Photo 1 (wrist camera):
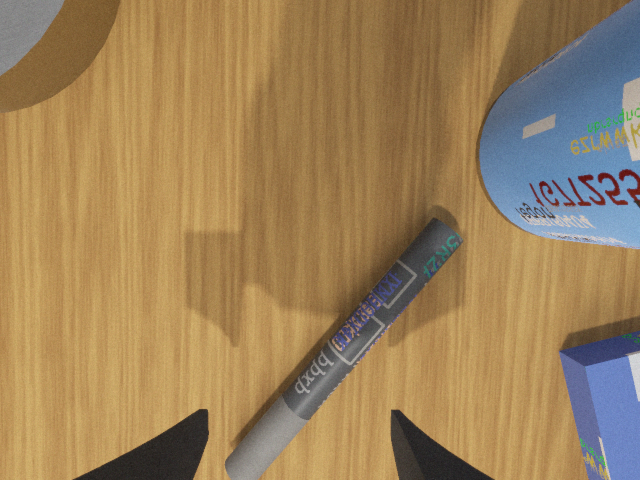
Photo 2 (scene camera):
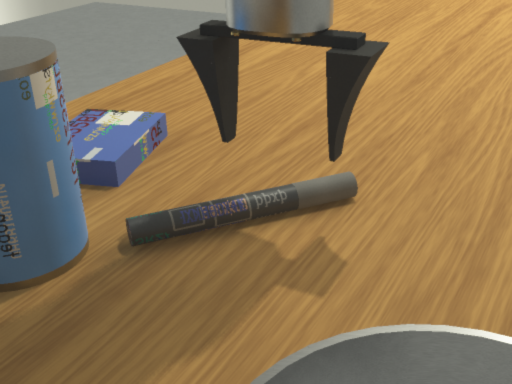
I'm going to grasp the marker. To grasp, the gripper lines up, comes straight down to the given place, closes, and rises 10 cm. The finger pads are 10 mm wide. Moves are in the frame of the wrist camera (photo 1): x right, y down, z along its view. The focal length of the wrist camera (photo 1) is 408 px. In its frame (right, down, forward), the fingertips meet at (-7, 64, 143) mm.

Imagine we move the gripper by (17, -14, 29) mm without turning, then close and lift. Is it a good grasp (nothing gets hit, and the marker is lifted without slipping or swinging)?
No

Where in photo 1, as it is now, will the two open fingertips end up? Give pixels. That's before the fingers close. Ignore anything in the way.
(266, 359) and (418, 359)
